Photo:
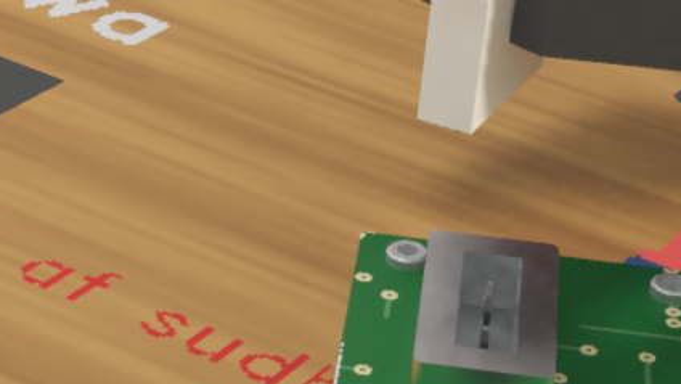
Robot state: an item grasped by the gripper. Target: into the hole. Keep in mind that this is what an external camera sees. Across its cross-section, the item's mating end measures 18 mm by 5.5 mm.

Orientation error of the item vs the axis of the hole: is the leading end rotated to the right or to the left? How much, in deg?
0 degrees
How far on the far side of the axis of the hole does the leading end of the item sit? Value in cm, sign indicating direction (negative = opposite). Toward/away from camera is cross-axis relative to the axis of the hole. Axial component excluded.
0.4
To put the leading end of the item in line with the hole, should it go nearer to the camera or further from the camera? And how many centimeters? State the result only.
0.4 cm nearer
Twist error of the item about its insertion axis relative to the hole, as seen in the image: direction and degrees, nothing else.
clockwise 21°
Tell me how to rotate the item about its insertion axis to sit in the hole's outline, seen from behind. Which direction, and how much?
Counterclockwise, 21 degrees
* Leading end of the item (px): (481, 94)
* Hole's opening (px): (489, 300)
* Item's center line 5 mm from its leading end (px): (487, 46)
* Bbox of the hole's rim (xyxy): [454, 251, 522, 353]
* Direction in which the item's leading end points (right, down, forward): [-0.08, 0.81, 0.58]
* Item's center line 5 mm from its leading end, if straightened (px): (487, 46)
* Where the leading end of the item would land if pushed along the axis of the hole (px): (456, 275)
